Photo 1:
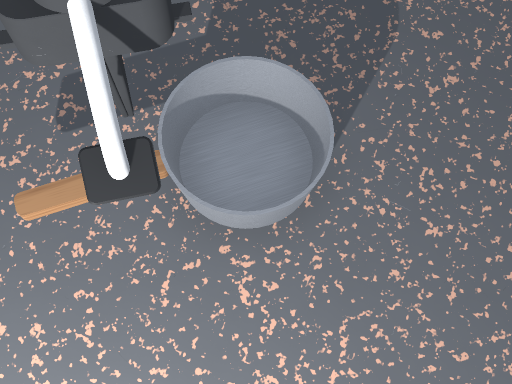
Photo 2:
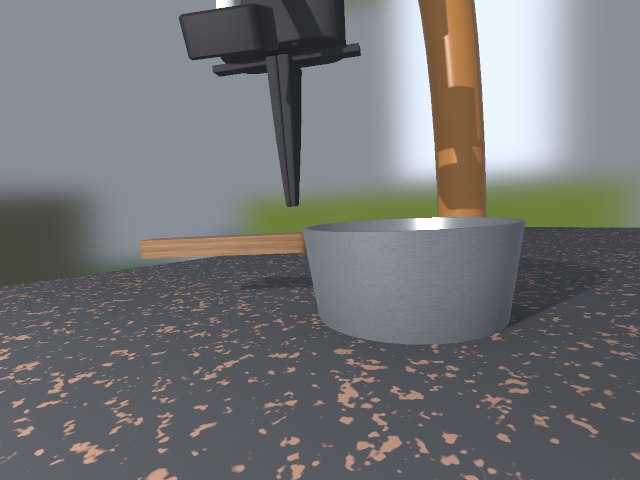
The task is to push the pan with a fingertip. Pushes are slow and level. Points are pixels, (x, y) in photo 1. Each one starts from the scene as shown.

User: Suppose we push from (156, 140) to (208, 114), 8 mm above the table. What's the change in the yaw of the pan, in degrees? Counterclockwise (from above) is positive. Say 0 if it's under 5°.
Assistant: -27

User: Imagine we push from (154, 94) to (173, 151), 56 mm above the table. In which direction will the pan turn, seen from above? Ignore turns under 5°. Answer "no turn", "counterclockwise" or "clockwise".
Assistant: counterclockwise

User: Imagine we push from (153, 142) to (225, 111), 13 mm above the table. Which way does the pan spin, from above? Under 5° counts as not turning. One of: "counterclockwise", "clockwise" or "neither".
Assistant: clockwise

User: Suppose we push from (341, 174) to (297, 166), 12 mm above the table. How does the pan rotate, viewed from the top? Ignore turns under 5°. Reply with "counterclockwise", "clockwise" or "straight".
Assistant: straight

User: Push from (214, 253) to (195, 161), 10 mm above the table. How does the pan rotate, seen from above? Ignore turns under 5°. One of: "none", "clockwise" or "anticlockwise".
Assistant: clockwise

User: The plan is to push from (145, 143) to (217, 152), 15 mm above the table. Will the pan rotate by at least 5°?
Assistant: No

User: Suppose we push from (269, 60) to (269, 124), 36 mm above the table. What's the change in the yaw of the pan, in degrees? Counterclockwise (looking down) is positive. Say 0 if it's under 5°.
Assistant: -16

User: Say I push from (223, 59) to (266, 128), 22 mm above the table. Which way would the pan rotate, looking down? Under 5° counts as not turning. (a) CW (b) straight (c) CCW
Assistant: a
